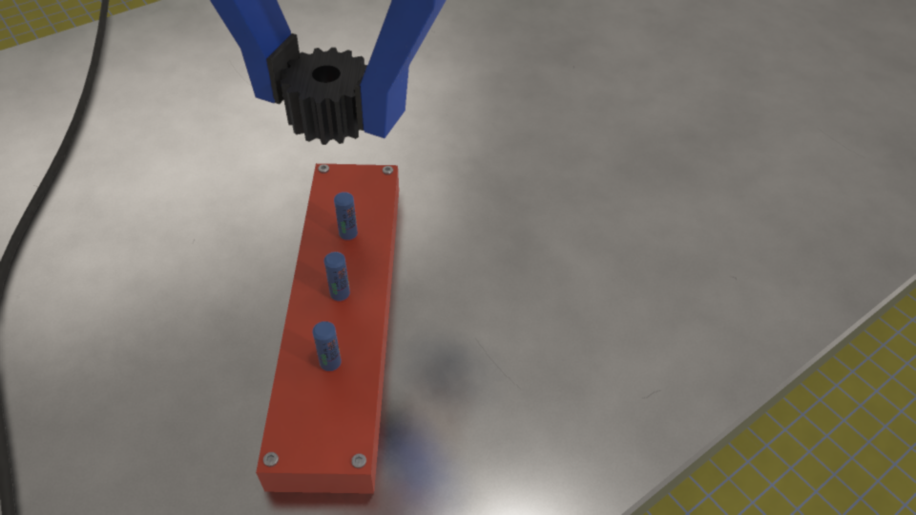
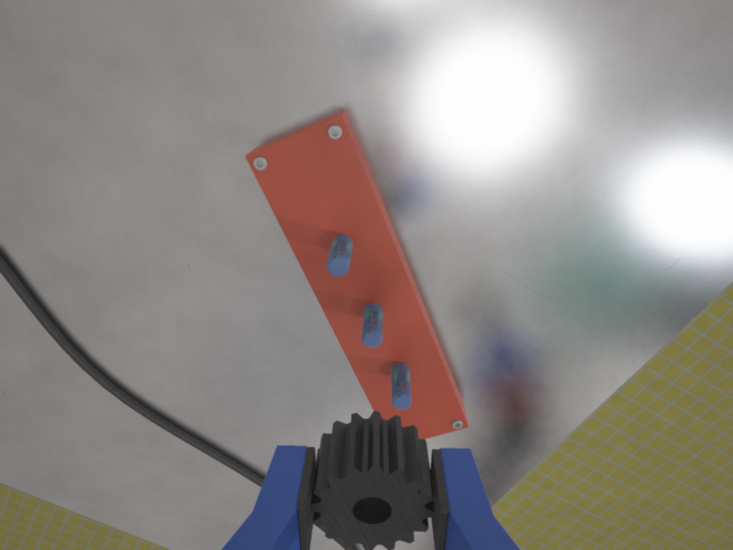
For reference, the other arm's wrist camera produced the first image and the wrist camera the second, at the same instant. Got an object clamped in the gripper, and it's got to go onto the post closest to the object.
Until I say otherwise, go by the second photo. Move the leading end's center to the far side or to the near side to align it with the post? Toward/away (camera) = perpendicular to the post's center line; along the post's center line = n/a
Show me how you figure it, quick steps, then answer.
The second photo: leading end at (372, 453), post at (371, 340)
The first photo: leading end at (331, 115), post at (334, 258)
Let g be the gap along the axis, d the offset away from the second photo's camera, and s the offset to the right in the second photo
s ≈ 2.2 mm
In the second photo it looks 34.6 mm out along the axis: 0.55 g + 0.83 d - 0.01 s = 34.6
In the first photo it looks 55.6 mm out along the axis: 0.65 g - 0.61 d - 0.46 s = 55.6
Solving: g = 77.8 mm, d = -9.9 mm
=> far side
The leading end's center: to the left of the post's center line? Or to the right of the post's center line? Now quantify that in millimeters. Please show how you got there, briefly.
Leading end at (372, 453), post at (371, 340)
Gap along the axis ≈ 78.1 mm
Pushed straight on, it lands at (377, 321)
Its miss has a component of 4.7 px right
Scale that way ≈ 2.17 px/mm
Offset = 4.7 / 2.17 = 2.2 mm
=> 2.2 mm right
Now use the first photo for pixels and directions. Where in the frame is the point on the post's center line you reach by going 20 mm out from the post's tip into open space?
(329, 229)
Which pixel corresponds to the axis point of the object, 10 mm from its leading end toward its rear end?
(328, 95)
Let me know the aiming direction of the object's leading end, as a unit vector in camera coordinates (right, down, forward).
[-0.04, 0.63, 0.77]
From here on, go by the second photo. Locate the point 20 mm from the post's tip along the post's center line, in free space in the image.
(370, 366)
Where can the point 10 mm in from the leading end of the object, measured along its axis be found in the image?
(372, 480)
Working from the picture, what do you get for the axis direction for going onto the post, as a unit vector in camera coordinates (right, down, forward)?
[0.04, -0.43, 0.90]
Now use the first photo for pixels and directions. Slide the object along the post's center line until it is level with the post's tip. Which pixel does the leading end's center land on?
(349, 245)
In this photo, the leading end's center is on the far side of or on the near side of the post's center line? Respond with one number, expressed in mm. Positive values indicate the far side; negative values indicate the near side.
6.8
